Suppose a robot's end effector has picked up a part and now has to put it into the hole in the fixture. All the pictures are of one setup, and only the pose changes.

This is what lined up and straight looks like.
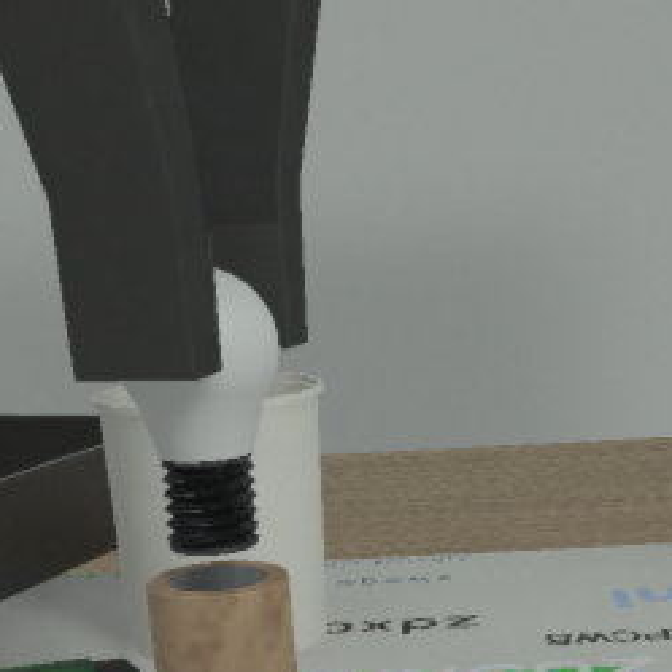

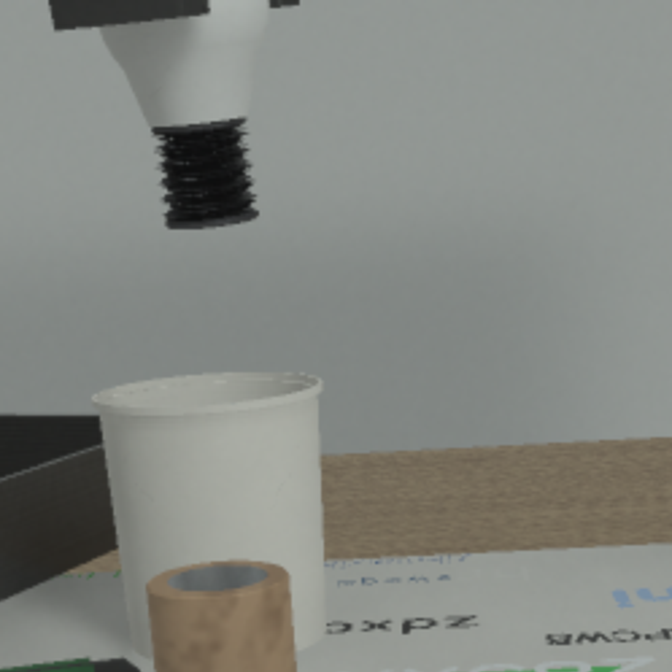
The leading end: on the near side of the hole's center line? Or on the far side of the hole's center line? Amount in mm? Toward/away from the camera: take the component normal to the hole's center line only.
far side, 3.7 mm
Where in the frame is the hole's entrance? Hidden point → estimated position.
(217, 577)

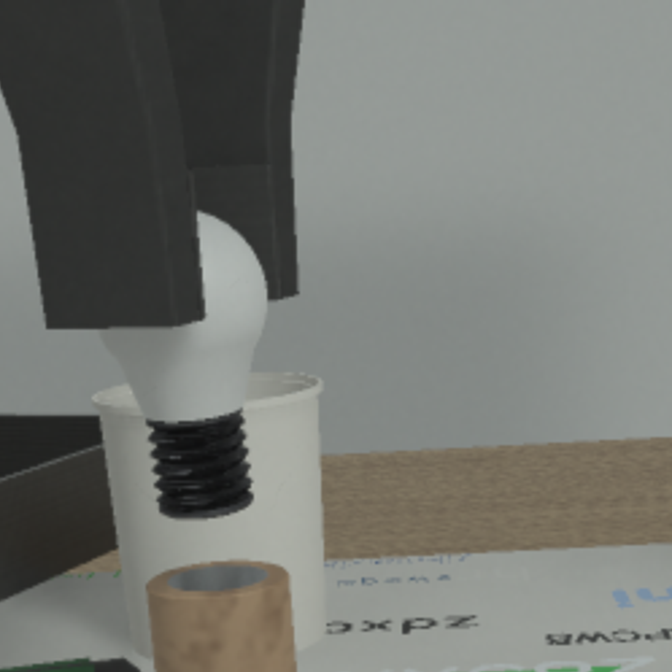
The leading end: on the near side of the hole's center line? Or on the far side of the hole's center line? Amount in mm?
near side, 13.8 mm
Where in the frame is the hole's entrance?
(217, 577)

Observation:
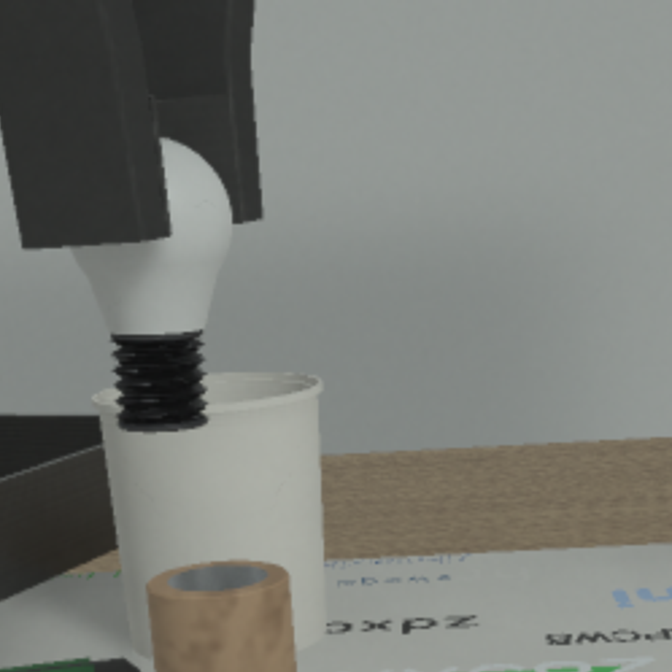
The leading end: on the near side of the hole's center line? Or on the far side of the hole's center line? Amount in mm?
far side, 4.1 mm
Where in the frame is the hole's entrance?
(217, 577)

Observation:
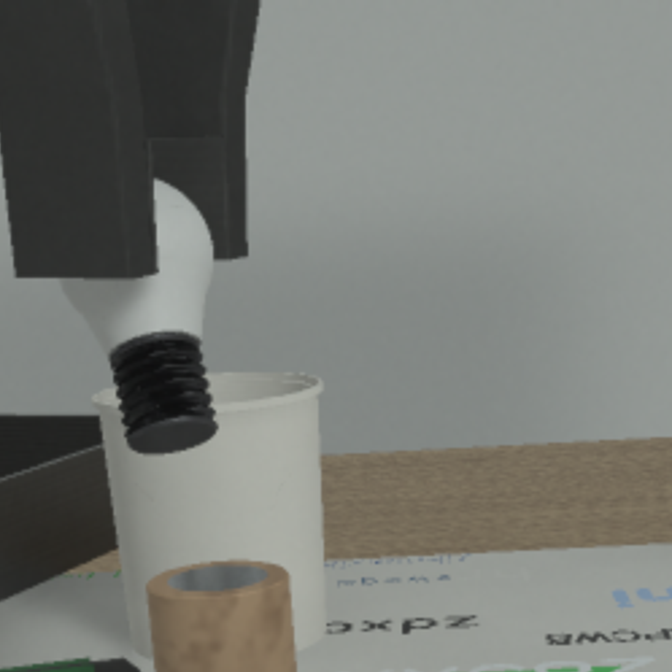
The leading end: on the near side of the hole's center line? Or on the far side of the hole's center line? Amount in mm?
far side, 0.9 mm
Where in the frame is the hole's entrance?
(217, 577)

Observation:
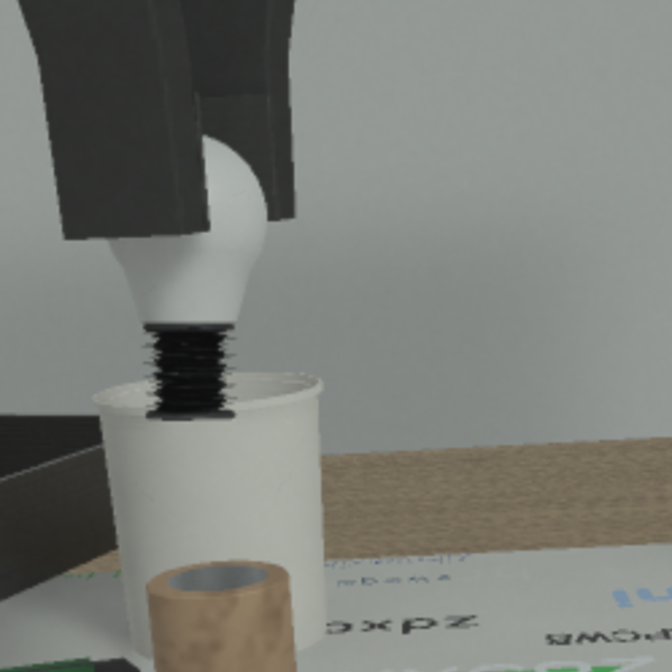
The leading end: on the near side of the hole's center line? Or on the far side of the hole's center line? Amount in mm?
far side, 5.5 mm
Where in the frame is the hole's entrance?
(217, 577)

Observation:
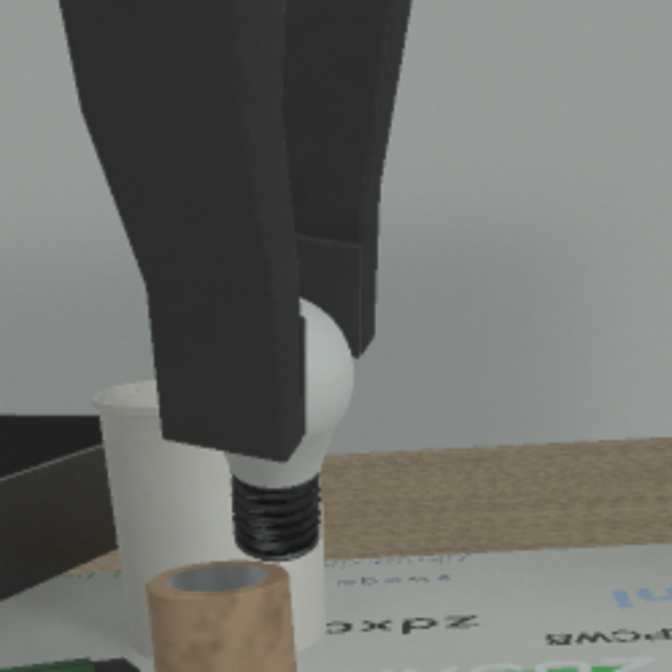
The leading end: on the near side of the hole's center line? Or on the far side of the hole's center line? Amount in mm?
far side, 14.7 mm
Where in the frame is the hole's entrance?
(217, 577)

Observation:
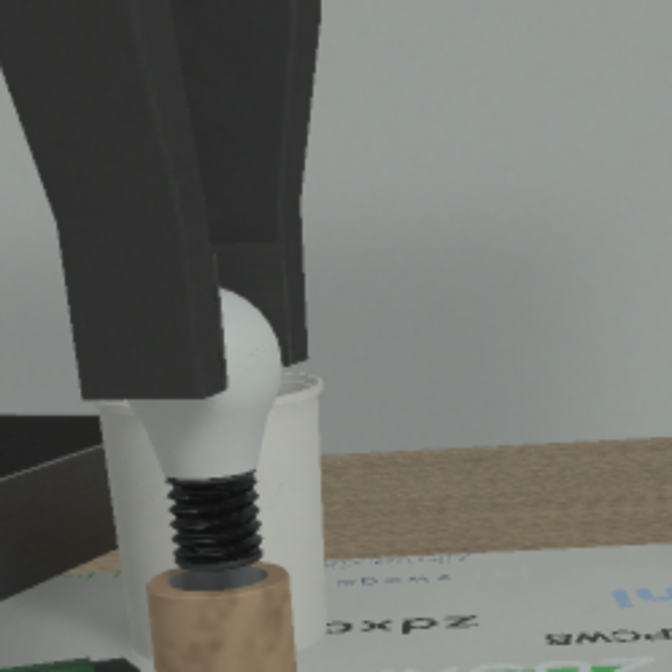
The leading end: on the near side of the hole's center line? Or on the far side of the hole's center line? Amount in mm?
far side, 2.8 mm
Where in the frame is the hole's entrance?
(217, 577)
